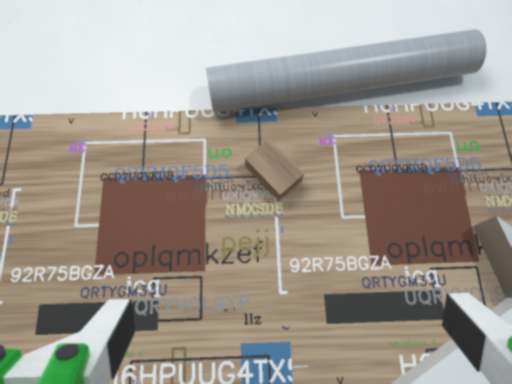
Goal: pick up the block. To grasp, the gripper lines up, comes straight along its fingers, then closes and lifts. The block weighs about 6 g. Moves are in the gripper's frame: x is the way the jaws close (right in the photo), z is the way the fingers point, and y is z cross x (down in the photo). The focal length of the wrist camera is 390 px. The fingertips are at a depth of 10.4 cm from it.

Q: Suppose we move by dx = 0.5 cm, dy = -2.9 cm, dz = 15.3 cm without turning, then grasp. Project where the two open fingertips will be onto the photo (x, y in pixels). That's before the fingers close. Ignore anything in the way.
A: (206, 129) and (339, 127)

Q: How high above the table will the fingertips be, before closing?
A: 2.5 cm

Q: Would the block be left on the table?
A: Yes
